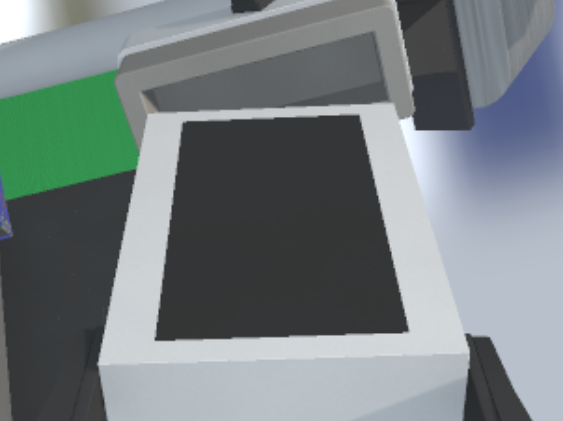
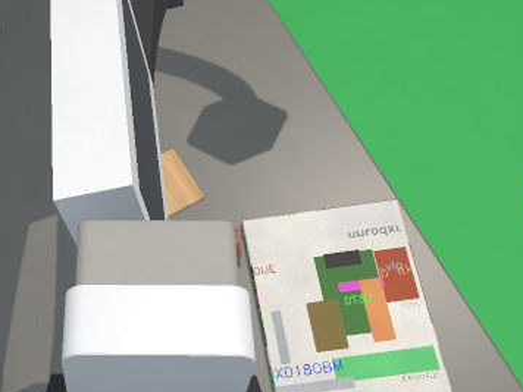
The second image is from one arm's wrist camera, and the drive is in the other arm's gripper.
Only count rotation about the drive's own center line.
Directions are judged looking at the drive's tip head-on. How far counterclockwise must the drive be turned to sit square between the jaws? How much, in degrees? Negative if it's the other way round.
+2.9
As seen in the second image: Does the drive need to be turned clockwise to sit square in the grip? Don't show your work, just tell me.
No
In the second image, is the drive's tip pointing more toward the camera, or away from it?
Toward
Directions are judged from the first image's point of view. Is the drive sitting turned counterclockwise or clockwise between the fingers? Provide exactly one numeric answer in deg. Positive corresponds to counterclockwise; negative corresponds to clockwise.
+2.9
